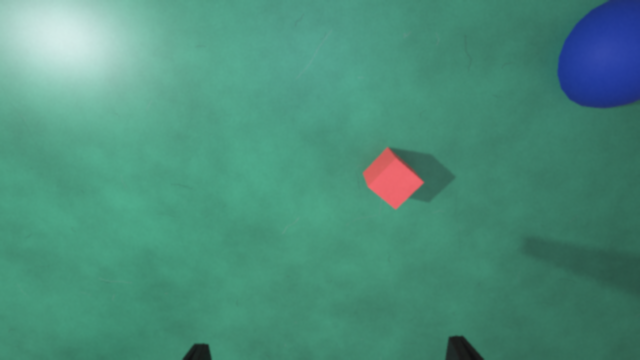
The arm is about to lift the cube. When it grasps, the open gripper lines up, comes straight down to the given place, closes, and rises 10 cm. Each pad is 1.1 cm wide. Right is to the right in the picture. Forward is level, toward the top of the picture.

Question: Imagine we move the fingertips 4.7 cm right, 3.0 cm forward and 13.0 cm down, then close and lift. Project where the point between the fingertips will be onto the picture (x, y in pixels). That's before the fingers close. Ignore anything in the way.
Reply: [393, 150]

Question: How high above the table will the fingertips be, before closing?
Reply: 1.7 cm

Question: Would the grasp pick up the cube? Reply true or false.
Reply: false

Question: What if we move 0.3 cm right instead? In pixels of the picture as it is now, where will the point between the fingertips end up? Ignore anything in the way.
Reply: [337, 352]

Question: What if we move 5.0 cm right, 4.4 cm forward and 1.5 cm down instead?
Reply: [487, 210]
